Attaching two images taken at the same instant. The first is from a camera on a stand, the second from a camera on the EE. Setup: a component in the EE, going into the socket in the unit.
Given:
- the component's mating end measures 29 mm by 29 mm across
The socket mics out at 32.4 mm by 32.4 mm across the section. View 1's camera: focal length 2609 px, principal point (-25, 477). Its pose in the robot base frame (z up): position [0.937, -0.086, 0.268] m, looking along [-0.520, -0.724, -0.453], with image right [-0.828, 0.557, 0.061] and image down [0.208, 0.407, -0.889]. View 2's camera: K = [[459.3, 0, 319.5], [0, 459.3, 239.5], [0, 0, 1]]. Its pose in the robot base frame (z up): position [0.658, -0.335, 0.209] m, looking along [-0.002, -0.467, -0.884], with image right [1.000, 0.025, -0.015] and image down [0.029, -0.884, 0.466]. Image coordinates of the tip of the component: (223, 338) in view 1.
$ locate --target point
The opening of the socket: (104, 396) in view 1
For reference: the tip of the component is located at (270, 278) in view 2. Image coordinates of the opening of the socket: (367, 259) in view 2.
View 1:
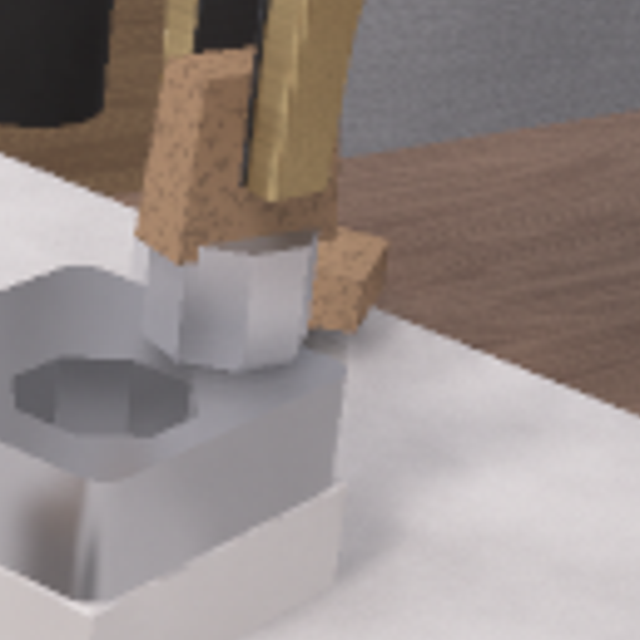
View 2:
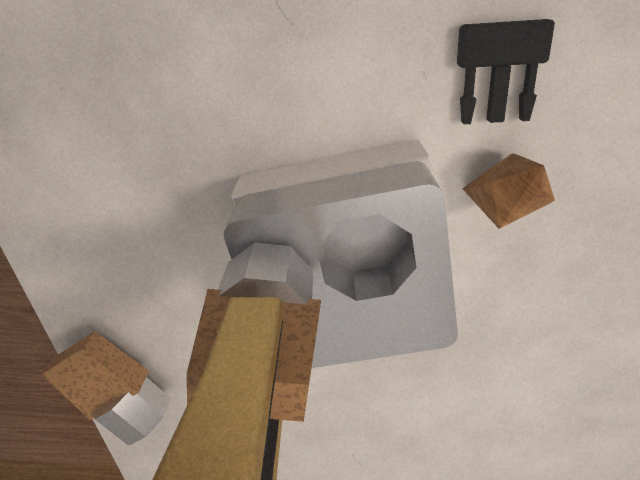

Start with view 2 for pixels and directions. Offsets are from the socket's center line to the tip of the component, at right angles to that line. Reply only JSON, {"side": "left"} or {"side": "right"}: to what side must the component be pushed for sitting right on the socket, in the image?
{"side": "right"}

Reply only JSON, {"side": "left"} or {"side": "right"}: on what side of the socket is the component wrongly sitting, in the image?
{"side": "left"}

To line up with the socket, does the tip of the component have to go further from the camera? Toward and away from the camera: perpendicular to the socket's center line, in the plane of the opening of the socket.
No

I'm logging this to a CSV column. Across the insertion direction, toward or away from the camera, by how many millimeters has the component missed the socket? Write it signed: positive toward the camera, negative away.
-8.2
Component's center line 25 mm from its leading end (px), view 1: (237, 213)
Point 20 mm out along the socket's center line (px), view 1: (114, 292)
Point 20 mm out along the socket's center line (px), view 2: (372, 292)
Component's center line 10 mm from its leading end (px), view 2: (267, 295)
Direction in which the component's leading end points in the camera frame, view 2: [0.01, -0.46, 0.89]
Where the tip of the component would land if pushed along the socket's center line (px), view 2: (270, 276)
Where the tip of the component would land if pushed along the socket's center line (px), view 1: (223, 345)
